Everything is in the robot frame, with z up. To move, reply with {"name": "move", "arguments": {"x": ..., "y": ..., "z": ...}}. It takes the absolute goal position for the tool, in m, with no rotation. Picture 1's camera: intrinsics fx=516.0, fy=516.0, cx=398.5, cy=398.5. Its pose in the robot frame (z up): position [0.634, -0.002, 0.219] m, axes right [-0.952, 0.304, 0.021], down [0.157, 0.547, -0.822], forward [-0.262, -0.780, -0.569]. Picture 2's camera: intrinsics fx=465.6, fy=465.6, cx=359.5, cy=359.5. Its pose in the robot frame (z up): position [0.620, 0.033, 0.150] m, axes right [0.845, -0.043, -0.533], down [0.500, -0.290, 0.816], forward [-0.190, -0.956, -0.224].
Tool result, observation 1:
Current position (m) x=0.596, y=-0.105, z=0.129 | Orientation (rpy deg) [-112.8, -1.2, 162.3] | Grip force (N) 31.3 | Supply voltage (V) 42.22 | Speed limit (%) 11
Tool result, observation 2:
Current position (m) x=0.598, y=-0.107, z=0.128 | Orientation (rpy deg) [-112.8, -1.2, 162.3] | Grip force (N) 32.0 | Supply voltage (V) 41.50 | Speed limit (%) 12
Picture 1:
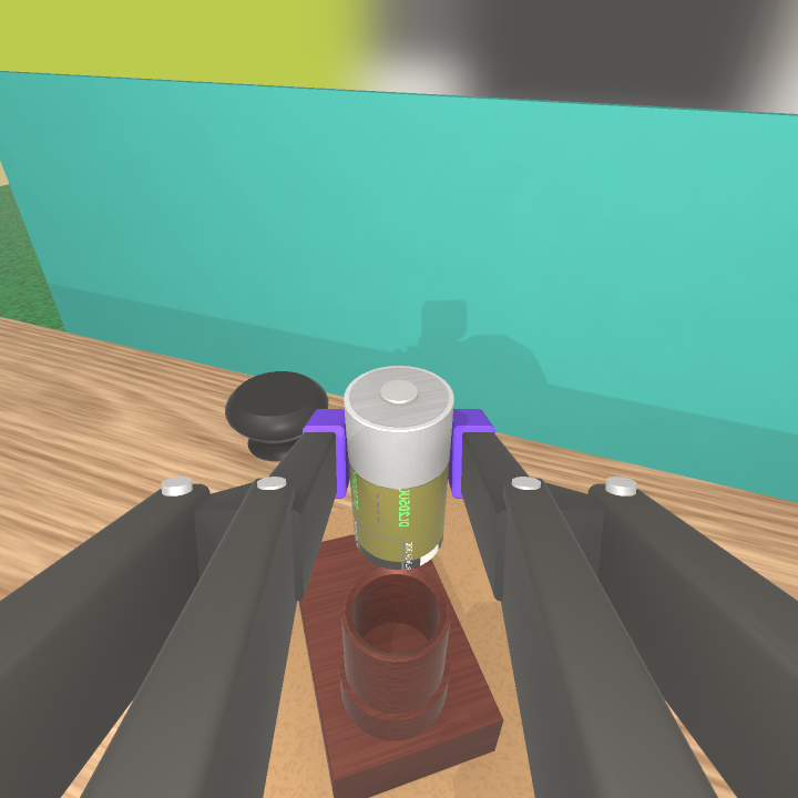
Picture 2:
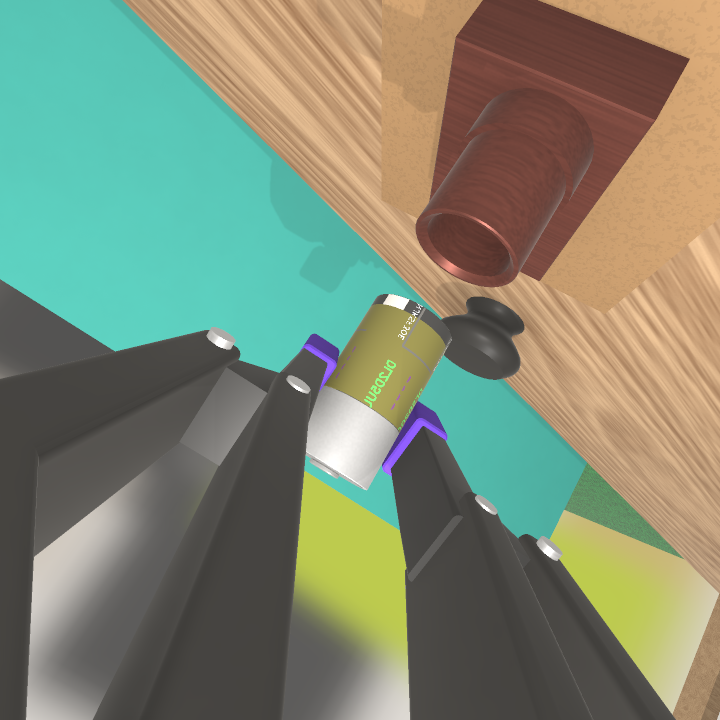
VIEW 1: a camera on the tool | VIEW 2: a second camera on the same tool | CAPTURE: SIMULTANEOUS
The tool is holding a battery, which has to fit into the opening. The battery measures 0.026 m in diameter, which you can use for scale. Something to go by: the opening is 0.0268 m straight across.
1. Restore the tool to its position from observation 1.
{"name": "move", "arguments": {"x": 0.596, "y": -0.105, "z": 0.129}}

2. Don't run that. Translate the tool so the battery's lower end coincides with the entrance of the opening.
{"name": "move", "arguments": {"x": 0.601, "y": -0.099, "z": 0.105}}

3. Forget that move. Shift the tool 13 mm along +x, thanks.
{"name": "move", "arguments": {"x": 0.611, "y": -0.107, "z": 0.128}}

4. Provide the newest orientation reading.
[-112.8, -1.2, 162.3]
